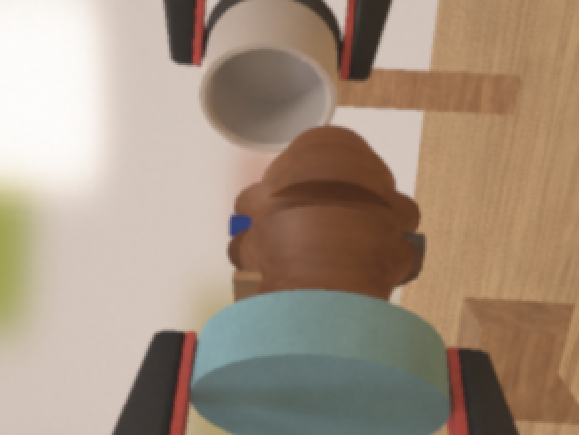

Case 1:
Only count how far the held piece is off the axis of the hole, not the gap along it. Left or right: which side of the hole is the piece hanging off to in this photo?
right

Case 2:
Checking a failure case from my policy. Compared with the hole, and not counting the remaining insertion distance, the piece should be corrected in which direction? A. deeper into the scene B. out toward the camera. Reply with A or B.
A

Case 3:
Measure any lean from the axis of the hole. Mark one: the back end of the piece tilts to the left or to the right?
left

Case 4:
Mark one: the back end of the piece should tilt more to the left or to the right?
right

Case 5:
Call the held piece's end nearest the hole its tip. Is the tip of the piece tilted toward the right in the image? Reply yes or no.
yes
